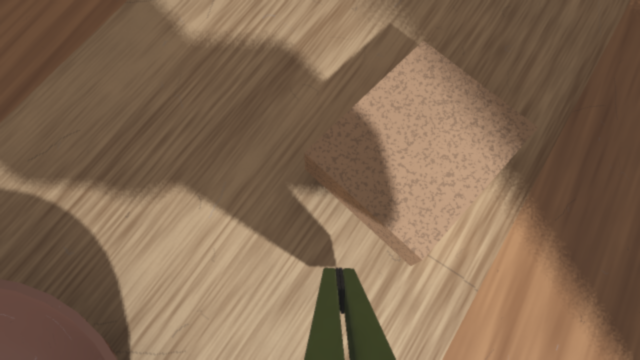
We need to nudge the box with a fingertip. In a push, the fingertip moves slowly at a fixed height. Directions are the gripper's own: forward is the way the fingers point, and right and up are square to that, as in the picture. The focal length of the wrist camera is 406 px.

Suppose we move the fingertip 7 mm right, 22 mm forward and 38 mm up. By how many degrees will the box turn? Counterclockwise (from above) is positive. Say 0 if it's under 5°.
-10

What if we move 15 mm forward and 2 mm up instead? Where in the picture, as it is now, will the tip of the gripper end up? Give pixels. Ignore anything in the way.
(337, 261)

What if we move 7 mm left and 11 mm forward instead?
(321, 268)
